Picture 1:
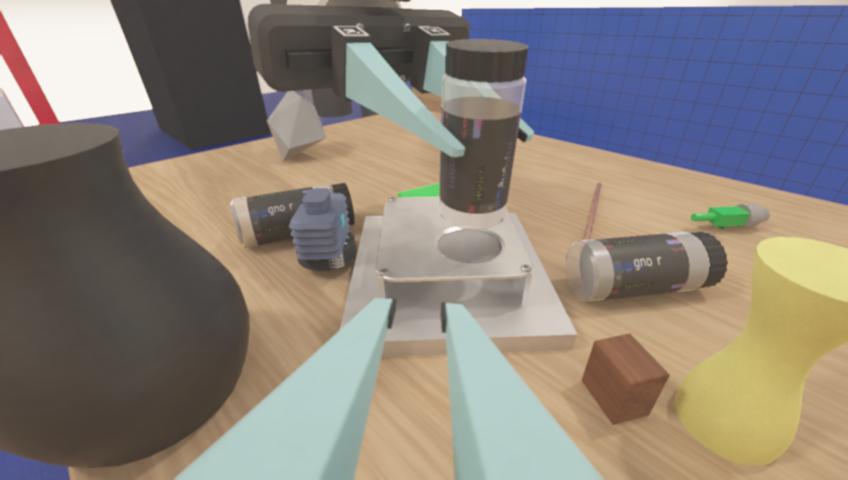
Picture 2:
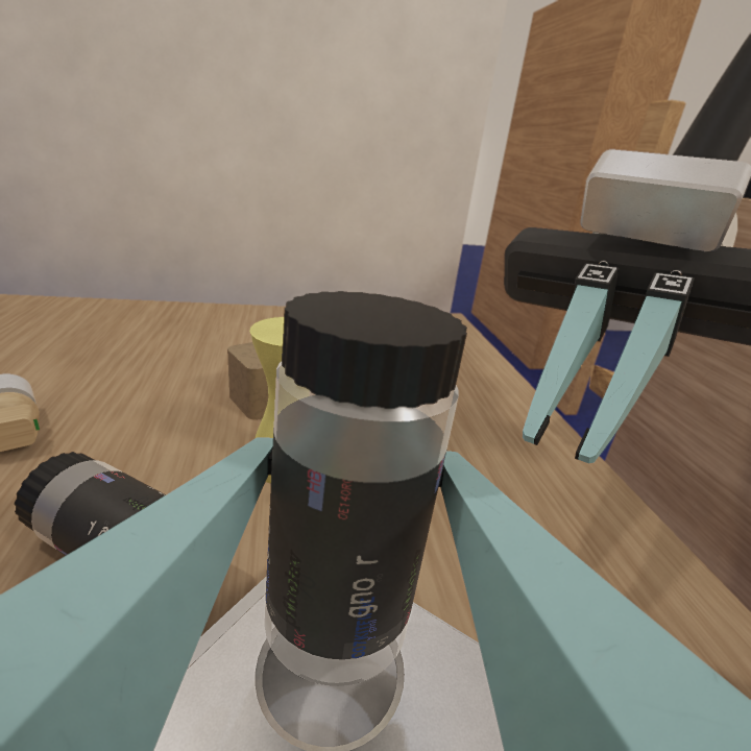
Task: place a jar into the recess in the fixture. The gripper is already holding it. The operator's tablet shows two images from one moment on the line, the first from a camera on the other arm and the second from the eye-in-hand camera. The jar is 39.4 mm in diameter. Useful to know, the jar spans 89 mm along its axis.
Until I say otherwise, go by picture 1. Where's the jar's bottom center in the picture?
[471, 213]
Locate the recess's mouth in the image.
[469, 243]
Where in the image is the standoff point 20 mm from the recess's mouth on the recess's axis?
[471, 215]
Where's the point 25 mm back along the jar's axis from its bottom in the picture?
[475, 174]
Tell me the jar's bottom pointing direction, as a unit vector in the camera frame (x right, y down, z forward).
[-0.02, 0.81, 0.59]
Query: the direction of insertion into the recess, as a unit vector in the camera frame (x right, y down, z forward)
[0.00, 0.84, 0.54]
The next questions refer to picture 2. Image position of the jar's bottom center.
[336, 619]
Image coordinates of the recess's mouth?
[331, 666]
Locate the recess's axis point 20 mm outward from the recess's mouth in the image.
[335, 623]
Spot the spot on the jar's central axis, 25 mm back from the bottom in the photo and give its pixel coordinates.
[345, 551]
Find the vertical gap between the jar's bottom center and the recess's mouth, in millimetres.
21.3
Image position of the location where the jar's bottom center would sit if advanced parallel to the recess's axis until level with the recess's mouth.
[331, 665]
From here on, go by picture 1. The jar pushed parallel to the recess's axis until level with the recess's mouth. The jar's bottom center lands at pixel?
[469, 243]
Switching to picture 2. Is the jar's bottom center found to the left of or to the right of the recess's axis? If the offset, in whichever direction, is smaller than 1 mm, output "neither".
neither
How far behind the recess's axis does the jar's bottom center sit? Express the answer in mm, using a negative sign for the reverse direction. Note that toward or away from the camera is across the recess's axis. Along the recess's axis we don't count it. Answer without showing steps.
0.3
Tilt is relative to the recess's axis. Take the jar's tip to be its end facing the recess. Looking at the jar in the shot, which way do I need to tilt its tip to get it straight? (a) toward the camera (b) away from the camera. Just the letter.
b
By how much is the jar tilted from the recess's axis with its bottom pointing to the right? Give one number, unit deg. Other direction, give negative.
-1.4
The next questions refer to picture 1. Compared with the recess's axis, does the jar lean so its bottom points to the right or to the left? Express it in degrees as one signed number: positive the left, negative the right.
1.4
